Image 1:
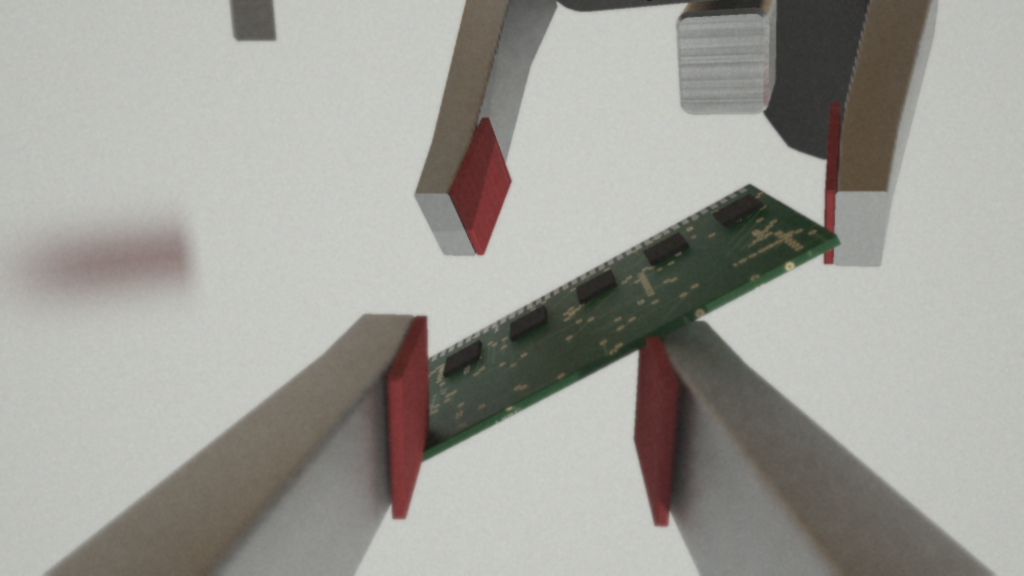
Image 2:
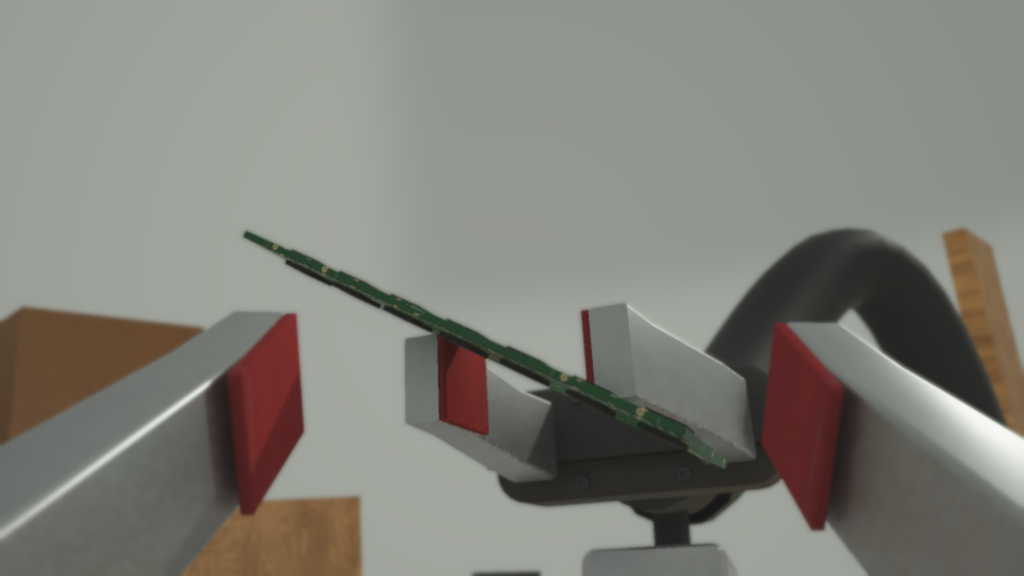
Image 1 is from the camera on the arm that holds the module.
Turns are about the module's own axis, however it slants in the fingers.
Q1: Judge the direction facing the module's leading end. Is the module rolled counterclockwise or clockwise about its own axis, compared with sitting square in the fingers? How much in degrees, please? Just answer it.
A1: 30.7° clockwise
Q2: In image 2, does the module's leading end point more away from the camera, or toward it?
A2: Toward
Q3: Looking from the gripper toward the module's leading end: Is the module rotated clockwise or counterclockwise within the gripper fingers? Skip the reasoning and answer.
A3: Counterclockwise
